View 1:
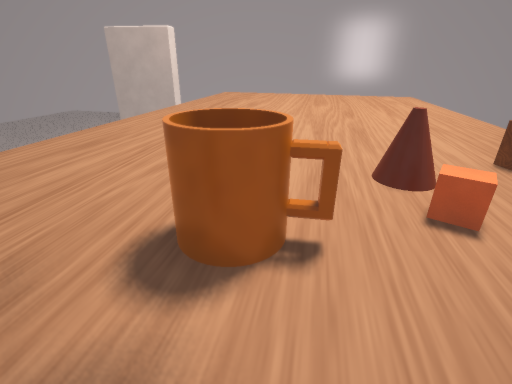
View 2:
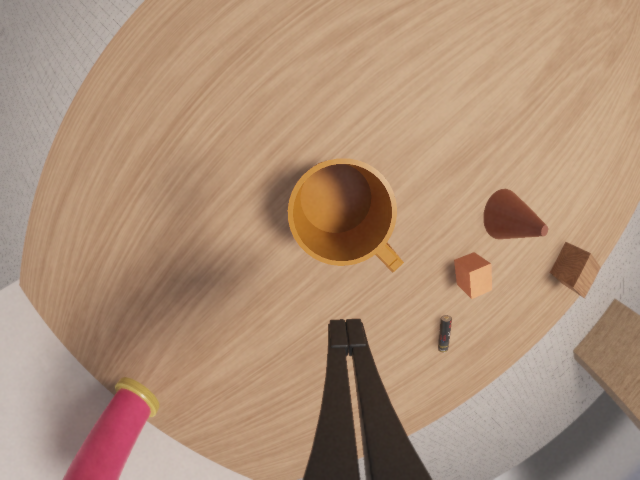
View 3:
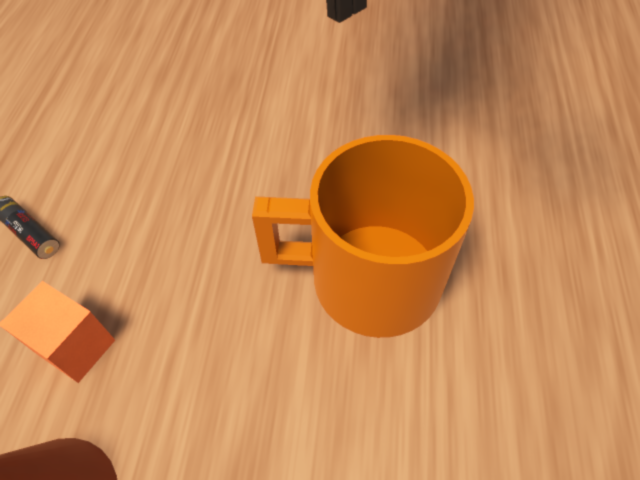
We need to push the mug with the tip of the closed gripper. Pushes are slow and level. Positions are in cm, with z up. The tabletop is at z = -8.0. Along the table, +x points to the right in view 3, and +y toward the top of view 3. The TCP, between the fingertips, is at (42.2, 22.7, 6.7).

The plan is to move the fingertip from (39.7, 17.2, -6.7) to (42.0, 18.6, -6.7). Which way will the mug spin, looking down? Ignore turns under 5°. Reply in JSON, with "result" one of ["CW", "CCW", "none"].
{"result": "none"}
